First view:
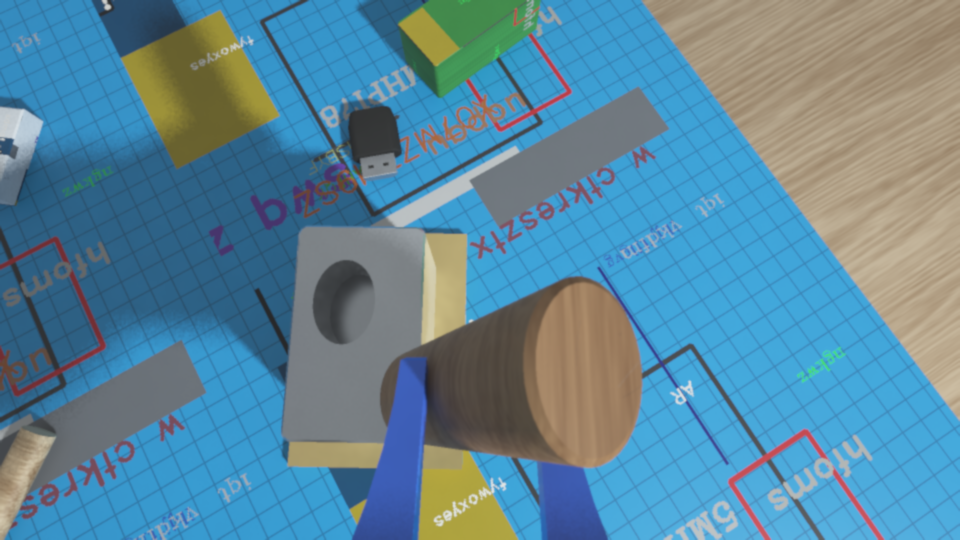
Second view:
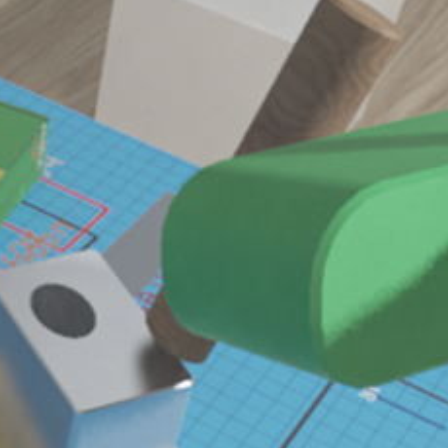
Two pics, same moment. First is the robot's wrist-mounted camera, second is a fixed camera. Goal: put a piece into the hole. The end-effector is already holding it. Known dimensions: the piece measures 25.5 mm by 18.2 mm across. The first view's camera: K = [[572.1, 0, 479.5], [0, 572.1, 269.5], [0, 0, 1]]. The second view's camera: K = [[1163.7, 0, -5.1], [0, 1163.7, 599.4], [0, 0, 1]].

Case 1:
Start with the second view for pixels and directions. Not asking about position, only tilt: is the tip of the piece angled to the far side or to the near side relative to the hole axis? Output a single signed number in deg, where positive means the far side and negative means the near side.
-14
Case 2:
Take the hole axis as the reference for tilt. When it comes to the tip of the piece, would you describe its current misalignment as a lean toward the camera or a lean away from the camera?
Toward
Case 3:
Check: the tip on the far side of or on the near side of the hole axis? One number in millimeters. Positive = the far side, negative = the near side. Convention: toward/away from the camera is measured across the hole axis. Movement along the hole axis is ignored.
-9.7
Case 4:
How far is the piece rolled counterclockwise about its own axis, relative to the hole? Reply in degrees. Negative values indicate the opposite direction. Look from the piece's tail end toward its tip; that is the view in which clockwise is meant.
1
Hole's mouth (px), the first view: (343, 301)
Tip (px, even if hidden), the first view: (410, 396)
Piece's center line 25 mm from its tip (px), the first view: (434, 392)
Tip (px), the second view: (173, 340)
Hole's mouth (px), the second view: (63, 310)
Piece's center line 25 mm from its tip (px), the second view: (215, 268)
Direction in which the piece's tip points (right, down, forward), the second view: [-0.38, 0.68, 0.63]
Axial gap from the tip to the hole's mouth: 5.0 mm
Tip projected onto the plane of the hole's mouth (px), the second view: (170, 353)
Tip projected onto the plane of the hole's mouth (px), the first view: (412, 396)
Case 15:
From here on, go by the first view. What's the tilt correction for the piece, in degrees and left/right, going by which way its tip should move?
20° right
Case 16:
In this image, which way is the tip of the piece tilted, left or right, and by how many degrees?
Left, 20 degrees
